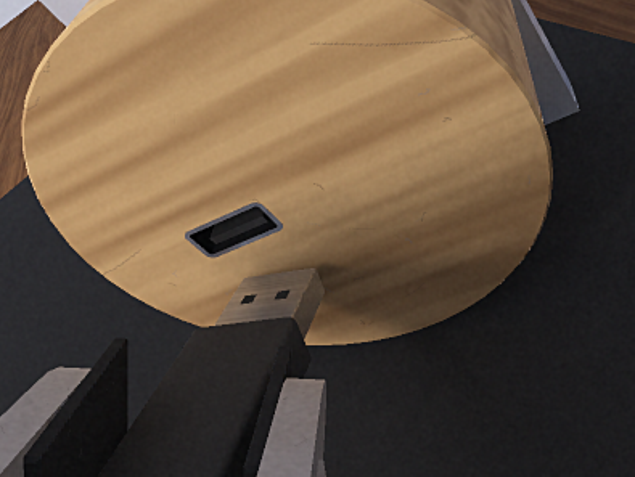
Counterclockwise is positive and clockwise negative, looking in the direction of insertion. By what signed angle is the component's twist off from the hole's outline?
-13°
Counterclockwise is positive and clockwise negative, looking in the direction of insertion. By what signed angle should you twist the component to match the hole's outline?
+13°
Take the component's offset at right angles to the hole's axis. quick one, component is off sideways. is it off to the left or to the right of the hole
to the right
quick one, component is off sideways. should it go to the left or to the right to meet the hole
to the left
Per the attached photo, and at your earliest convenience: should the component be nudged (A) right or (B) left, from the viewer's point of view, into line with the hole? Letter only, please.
B
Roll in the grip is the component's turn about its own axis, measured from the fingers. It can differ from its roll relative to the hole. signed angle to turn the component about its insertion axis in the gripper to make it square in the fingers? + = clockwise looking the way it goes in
+20°
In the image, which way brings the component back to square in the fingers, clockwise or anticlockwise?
clockwise
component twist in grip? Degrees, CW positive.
-20°
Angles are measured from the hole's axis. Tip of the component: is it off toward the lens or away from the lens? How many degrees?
Away from the lens, 12°
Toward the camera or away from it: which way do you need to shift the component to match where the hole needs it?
Toward
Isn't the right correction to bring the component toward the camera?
Yes
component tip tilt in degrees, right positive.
13
